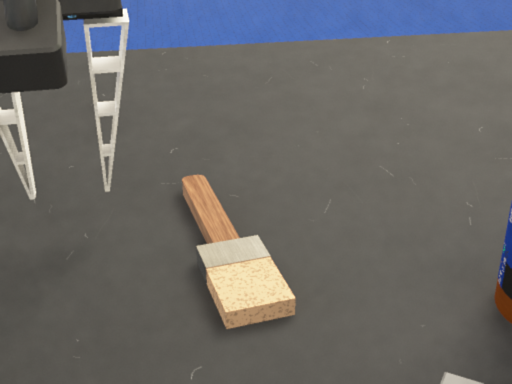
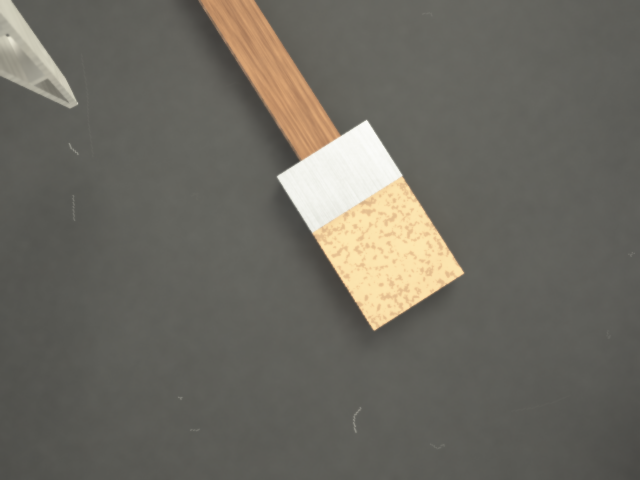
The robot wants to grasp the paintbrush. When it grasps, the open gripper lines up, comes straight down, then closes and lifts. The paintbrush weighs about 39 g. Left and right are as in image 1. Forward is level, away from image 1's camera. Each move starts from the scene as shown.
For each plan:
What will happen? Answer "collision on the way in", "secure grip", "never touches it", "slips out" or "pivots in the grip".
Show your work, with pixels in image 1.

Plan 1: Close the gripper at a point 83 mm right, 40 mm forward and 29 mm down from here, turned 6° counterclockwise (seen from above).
Open fingertips: (169, 204) and (229, 195)
Their height above the table: 4 mm
Way in: clear.
The fingers overlap it by 8 mm from their tips.
Width at the pads: 17 mm
Once gripped, the pads press on it head-on.
Weight: about 39 g
Center of mass: (227, 249), 77 mm horizontally from the middle of where it's gripped
The pads can hold that.
Answer: secure grip

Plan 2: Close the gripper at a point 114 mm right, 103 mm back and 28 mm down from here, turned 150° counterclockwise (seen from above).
Open fingertips: (197, 311) and (273, 326)
Their height above the table: 5 mm
Way in: clear.
The fingers overlap it by 7 mm from their tips.
They meet a corner or a slope.
That's too steep for friction to hold.
Answer: slips out

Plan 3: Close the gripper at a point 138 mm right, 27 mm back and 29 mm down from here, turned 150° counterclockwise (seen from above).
Open fingertips: (241, 242) and (308, 253)
Their height above the table: 4 mm
Way in: a finger hits the paintbrush at (236, 235).
Answer: collision on the way in
